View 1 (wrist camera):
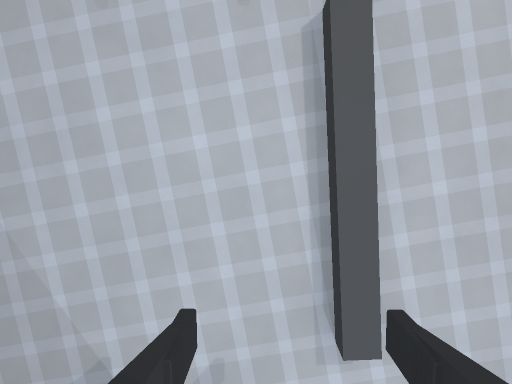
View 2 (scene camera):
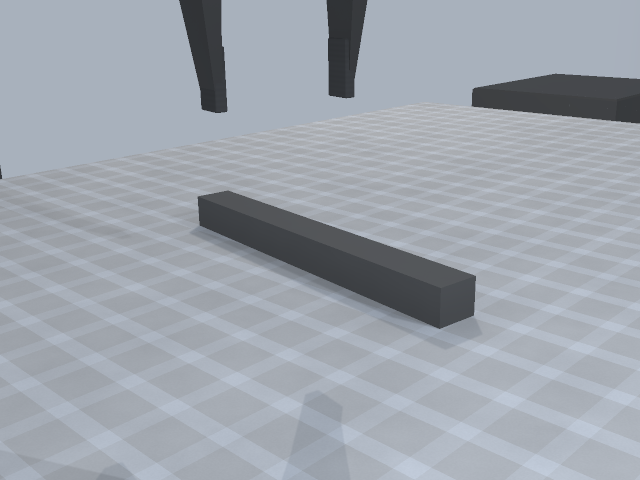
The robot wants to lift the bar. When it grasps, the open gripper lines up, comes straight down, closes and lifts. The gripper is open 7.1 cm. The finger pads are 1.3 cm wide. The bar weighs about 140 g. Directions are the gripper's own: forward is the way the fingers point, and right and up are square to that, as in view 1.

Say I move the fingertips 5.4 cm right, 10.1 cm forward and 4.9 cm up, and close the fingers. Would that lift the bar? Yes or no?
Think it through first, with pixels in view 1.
Open fingertips: (303, 184) and (404, 184)
Their height above the table: 1.2 cm
Way in: clear.
The fingers overlap it by 1.1 cm from their tips.
Width at the pads: 2.6 cm
Once gripped, the pads press on it head-on.
Weight: about 140 g
Center of mass: (351, 182), 0.1 cm horizontally from the middle of where it's gripped
The pads can hold that.
Answer: Yes
